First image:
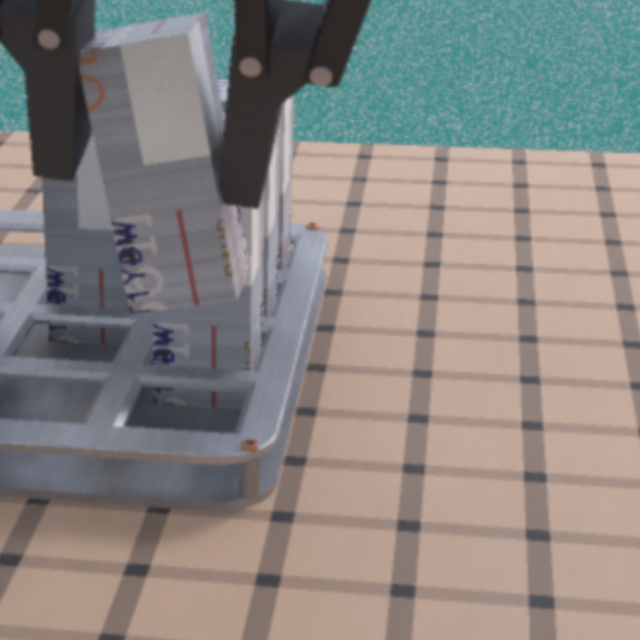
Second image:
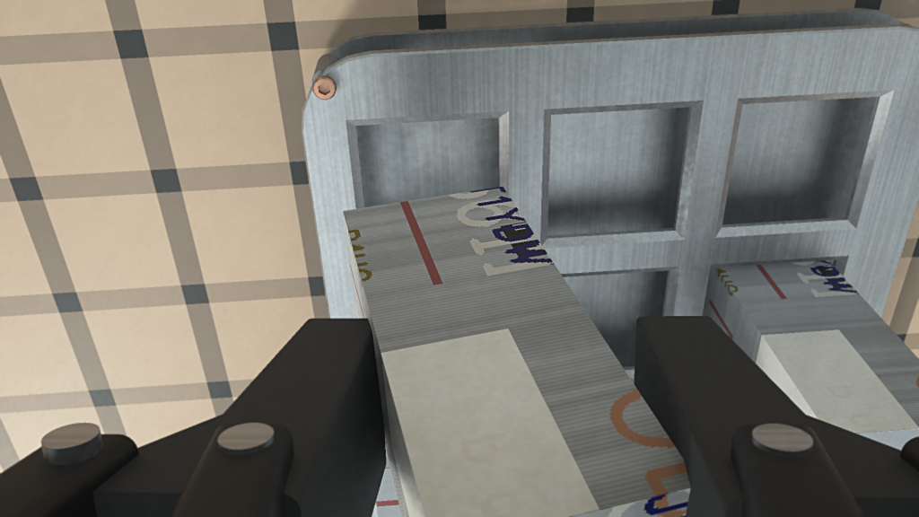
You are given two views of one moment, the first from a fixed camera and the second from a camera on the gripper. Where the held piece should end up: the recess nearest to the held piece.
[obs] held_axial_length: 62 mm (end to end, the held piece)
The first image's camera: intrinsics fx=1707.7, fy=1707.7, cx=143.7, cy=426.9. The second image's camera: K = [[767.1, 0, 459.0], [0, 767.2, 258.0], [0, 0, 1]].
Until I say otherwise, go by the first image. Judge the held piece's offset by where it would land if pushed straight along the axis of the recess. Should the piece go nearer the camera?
No

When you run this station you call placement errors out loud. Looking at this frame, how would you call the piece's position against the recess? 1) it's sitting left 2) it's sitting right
2

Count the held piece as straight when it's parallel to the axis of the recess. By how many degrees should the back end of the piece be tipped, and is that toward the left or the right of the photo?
10°, toward the right.

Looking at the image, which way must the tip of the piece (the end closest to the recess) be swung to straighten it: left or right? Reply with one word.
left

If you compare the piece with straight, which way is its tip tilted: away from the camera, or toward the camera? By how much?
Toward the camera, 4 degrees
